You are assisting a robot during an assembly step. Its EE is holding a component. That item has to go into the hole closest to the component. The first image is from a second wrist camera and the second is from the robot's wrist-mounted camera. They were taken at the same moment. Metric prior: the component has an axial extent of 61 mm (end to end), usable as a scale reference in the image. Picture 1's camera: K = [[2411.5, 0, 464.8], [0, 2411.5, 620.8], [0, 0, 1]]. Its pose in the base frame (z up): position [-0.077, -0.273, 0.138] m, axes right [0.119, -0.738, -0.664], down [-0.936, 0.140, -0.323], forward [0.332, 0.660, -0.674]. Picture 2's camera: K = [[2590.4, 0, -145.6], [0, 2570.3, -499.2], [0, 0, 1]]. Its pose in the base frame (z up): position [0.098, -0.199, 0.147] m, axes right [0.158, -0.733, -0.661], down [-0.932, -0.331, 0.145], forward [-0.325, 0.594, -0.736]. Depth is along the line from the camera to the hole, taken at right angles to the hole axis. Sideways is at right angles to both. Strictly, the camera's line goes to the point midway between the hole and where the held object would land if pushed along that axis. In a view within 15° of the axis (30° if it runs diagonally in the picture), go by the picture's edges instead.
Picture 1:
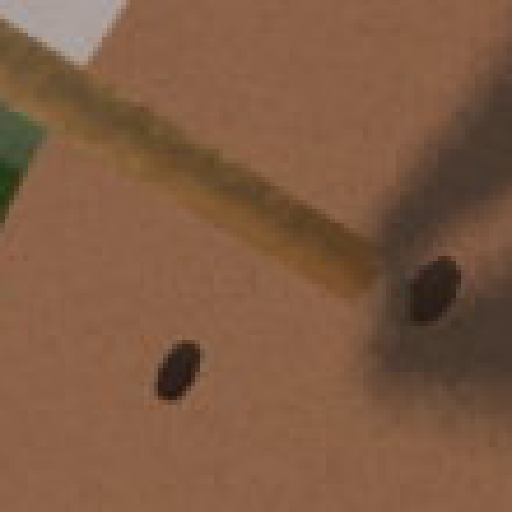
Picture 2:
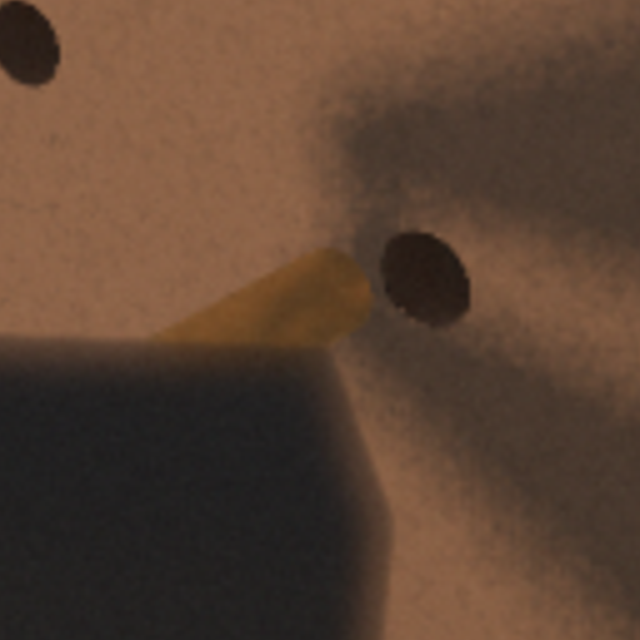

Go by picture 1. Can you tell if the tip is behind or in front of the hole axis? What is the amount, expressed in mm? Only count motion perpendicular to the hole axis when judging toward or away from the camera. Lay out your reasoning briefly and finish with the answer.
Picture 1: tip at [358, 272], hole at [431, 290]
Picture 2: tip at [335, 289], hole at [425, 280]
Let g be the gap along the axis, d the offset away from picture 1's camera, and s the offset downward in picture 1
s ≈ 1.8 mm
In picture 1 it looks 5.7 mm out along the axis: 0.79 g + 0.61 d = 5.7
In picture 2 it looks -2.5 mm across the axis (down is positive): -1.0 d - 0.08 s = -2.5
Solving: g = 5.4 mm, d = 2.4 mm
Final answer: Behind, 2.4 mm

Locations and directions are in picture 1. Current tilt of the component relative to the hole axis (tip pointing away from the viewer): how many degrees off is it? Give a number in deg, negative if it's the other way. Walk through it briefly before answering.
If it were straight, the component would be seen about 54° from end-on
It's seen about 57° from end-on
Its rear end leans 57 - 54 = 3° away from the viewer, so its tip points toward the viewer
Final answer: -3
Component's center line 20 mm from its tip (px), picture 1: [161, 155]
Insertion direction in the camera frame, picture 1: [0.66, 0.32, 0.67]
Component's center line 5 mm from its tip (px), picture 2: [285, 317]
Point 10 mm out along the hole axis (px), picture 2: [336, 345]
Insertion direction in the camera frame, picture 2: [0.66, -0.14, 0.74]
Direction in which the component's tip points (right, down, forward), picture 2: [0.70, -0.10, 0.71]
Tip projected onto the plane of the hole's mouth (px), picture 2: [382, 256]
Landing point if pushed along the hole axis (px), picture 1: [404, 300]
